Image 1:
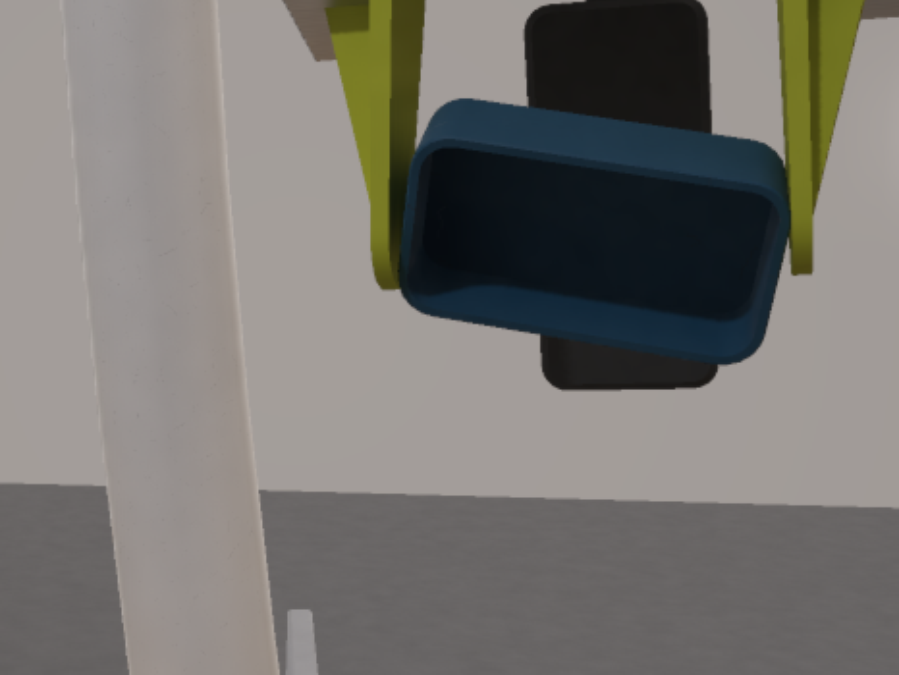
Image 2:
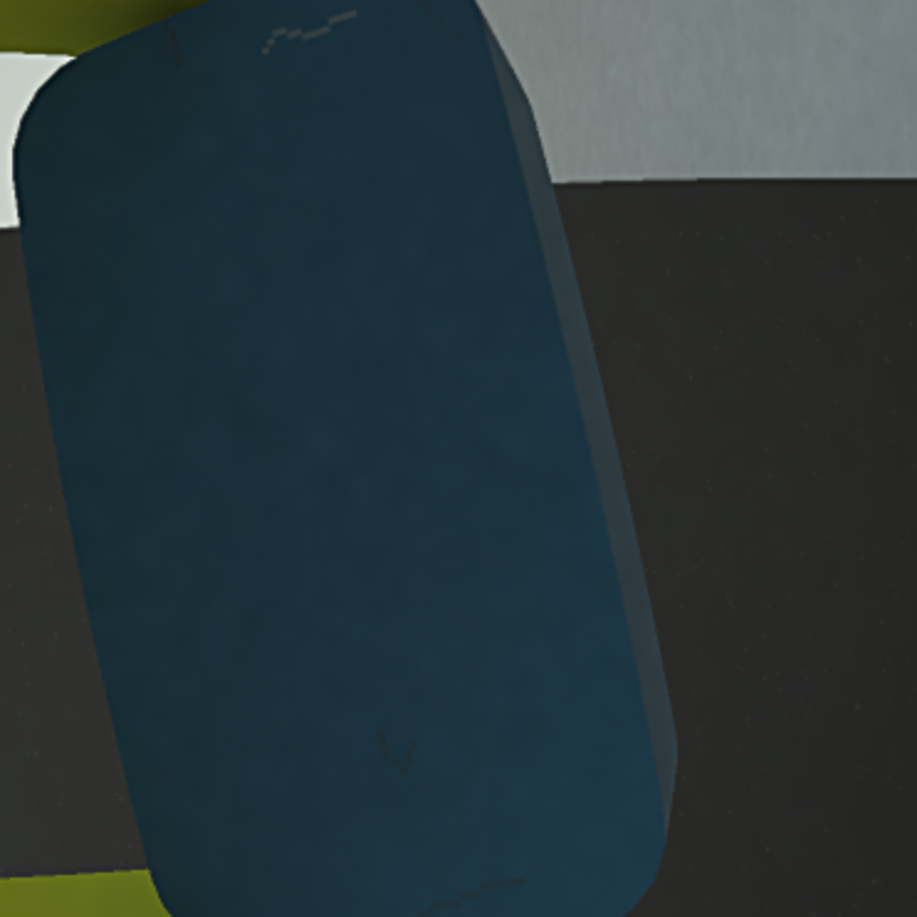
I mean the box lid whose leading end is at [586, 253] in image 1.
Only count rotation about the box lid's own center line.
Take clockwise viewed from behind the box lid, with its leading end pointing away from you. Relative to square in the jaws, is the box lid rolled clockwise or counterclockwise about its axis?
counterclockwise

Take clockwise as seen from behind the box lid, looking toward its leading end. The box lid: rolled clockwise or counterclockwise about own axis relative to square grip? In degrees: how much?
counterclockwise, 13 degrees
